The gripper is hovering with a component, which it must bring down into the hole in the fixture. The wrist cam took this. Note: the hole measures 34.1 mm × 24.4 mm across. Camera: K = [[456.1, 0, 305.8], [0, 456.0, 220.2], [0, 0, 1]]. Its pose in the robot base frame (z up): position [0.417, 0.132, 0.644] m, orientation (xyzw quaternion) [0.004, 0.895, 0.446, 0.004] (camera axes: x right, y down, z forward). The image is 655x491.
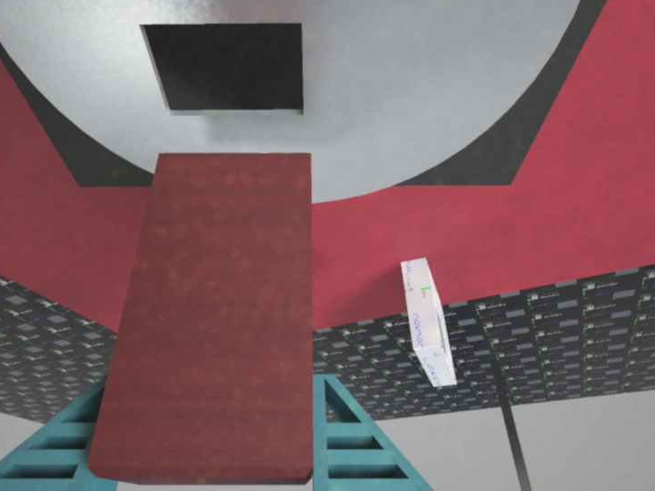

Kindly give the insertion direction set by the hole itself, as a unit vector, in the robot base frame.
[0.00, 0.00, -1.00]
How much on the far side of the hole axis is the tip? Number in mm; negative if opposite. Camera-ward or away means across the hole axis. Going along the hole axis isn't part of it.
+15.8
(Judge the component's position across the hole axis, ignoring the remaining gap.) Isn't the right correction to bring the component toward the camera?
Yes
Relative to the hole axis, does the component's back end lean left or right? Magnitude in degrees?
Right, 1°
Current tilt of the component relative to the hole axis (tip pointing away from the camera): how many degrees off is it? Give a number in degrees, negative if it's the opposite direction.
-4
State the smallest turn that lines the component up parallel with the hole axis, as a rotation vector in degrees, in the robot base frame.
[4, 0, 0]
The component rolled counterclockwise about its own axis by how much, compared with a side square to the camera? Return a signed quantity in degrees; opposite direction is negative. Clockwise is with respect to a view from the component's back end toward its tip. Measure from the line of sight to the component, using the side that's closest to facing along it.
+10
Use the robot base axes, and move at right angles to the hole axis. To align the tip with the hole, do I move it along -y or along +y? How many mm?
-y, 16.9 mm
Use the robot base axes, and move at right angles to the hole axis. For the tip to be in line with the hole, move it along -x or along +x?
+x
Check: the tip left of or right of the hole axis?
Right
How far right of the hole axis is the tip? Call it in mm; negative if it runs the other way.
+6.5
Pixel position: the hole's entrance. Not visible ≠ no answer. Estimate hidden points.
(228, 73)
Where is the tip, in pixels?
(241, 181)
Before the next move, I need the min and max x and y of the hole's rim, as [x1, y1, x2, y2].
[138, 22, 303, 116]
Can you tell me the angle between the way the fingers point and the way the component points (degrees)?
15°
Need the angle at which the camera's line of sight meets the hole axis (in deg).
36°
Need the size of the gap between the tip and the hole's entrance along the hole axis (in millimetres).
18.0 mm
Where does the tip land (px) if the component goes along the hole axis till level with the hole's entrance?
(248, 129)
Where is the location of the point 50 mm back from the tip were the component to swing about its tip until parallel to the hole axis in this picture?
(215, 402)
